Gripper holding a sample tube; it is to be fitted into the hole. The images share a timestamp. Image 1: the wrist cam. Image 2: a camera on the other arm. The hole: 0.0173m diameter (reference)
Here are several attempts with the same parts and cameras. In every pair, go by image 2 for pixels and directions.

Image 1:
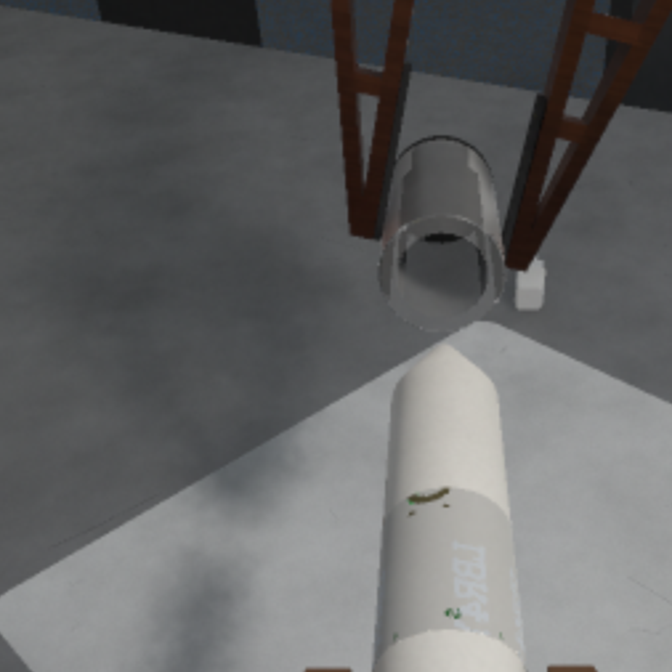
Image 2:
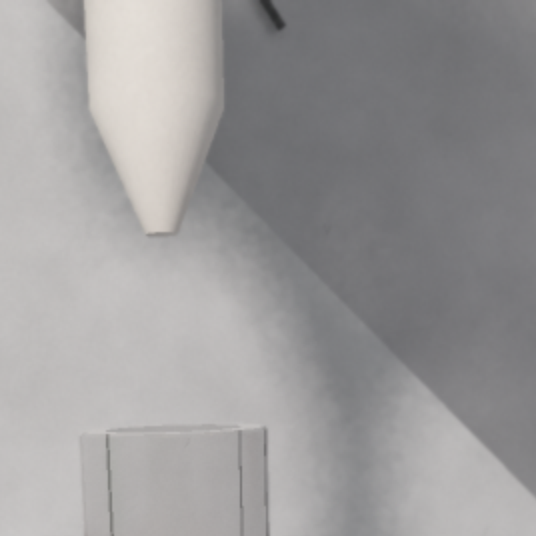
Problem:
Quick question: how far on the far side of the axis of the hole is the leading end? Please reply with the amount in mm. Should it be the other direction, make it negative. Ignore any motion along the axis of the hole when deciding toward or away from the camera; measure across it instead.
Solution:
+2.4
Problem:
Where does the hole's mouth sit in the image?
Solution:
(173, 428)
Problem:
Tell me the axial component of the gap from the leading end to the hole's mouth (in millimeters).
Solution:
24.3 mm

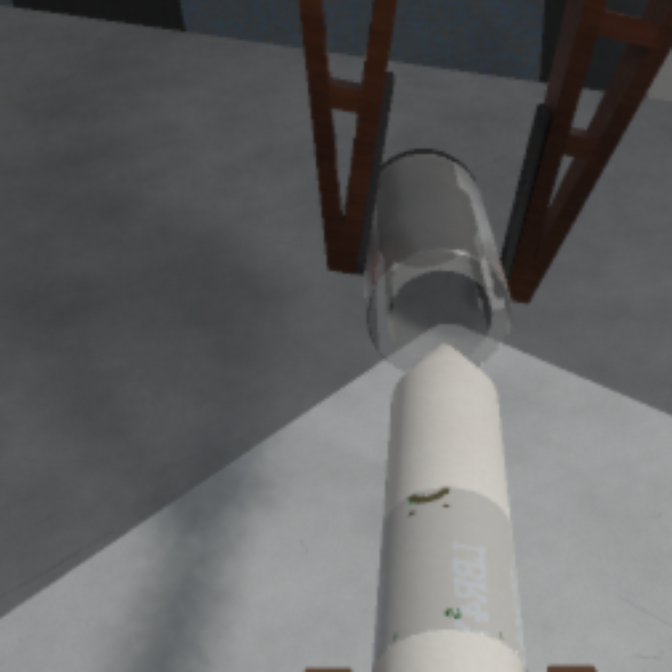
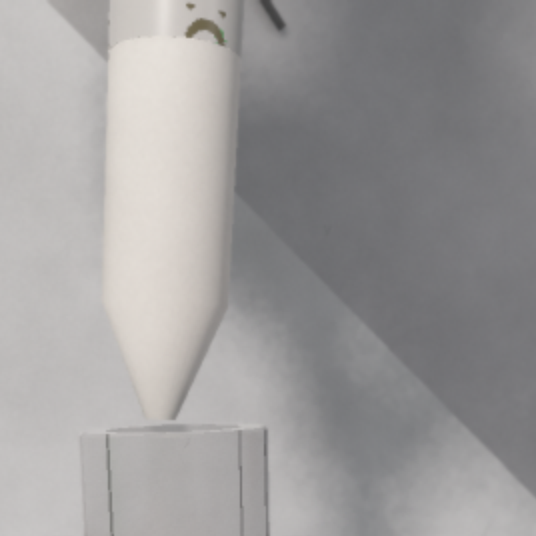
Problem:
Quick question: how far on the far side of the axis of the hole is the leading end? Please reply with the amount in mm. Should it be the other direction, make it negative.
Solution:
+6.2
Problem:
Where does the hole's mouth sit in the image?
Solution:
(173, 428)
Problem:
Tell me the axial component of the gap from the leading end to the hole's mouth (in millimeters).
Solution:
1.0 mm
